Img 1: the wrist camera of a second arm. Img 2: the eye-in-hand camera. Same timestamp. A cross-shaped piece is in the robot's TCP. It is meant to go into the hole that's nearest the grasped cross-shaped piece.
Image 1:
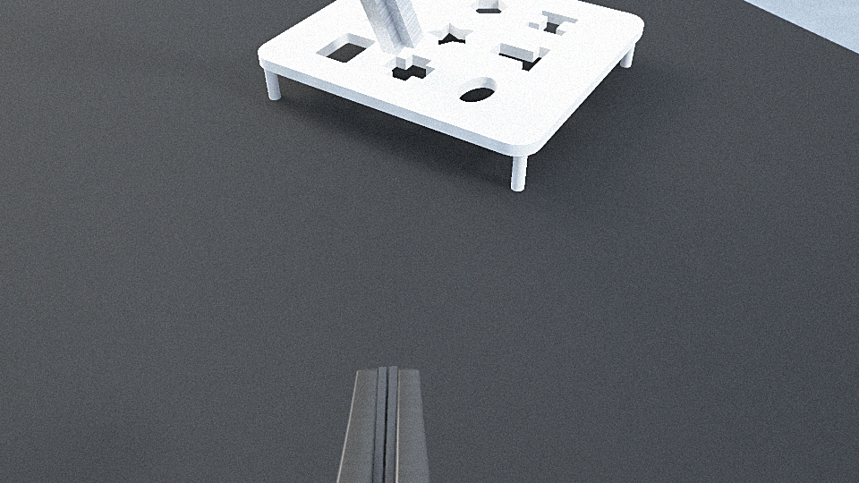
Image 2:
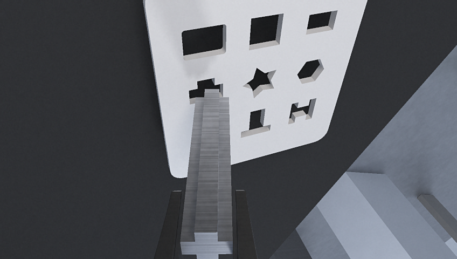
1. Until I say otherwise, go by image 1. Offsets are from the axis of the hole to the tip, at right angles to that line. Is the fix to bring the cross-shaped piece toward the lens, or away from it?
Toward the lens, 1.4 mm.
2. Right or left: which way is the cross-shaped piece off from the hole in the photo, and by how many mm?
Left, 2.6 mm
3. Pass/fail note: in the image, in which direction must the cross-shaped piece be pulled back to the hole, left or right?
Right
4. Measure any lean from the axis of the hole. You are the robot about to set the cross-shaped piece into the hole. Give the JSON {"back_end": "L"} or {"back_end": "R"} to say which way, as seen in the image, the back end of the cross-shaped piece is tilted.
{"back_end": "L"}
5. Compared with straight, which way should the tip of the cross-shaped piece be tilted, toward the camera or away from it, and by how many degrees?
Toward the camera, 13°
